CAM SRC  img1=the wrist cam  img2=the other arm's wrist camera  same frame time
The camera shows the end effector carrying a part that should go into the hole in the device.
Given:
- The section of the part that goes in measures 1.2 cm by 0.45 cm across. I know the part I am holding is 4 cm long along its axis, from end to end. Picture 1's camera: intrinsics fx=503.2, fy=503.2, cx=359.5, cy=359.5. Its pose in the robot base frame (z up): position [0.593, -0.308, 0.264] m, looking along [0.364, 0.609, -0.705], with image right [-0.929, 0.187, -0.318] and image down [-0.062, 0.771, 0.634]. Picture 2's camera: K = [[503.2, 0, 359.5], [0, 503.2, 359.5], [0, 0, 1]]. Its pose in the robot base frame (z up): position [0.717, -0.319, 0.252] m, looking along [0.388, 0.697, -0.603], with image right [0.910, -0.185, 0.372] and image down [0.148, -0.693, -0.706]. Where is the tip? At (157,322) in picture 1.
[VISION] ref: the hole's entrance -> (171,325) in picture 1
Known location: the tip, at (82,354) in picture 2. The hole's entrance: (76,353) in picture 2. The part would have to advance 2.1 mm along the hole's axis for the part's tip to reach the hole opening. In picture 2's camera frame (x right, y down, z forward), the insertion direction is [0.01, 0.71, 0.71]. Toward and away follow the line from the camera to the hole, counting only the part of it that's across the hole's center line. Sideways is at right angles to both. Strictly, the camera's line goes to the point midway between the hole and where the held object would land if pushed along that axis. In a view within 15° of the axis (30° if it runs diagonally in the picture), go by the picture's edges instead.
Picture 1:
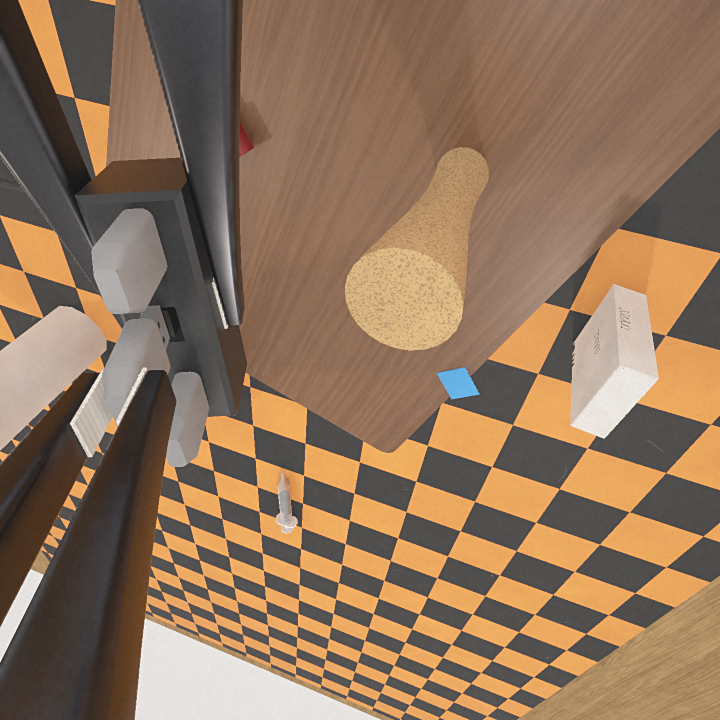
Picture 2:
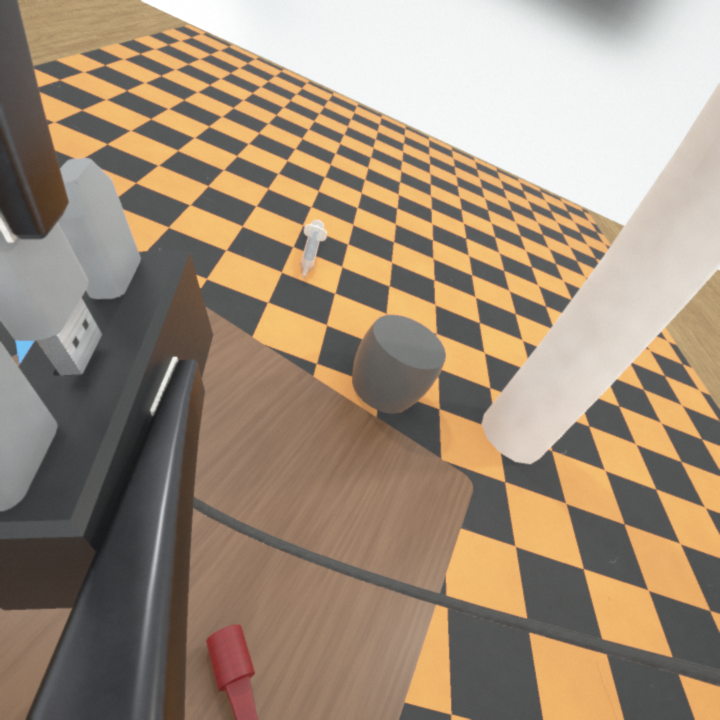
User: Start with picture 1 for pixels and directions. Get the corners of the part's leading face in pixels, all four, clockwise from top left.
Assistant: (143,306), (159,304), (170,338), (155,339)
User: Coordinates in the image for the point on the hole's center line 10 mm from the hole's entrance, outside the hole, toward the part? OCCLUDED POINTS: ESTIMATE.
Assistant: (163,344)
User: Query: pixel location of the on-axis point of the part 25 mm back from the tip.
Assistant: (137,374)
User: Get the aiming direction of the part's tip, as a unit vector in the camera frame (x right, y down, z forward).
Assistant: [-0.11, -0.61, 0.79]
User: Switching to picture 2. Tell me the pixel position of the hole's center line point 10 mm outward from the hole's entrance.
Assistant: (56,317)
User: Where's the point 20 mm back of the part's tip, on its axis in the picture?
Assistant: (32,274)
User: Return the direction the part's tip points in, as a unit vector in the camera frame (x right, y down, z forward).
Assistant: [0.05, 0.71, 0.70]
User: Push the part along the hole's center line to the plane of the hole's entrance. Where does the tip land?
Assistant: (86,361)
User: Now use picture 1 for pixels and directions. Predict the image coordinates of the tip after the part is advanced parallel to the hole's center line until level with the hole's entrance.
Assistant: (159,318)
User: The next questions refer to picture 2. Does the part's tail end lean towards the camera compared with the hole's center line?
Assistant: No
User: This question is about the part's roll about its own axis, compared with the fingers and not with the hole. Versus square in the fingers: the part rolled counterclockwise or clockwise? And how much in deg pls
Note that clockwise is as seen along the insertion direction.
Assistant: 0 degrees
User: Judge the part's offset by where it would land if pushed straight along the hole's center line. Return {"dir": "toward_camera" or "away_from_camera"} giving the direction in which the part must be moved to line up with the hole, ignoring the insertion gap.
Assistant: {"dir": "away_from_camera"}
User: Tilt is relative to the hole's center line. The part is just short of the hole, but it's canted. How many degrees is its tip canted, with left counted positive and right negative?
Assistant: -2°
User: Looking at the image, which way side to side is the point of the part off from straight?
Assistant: Right
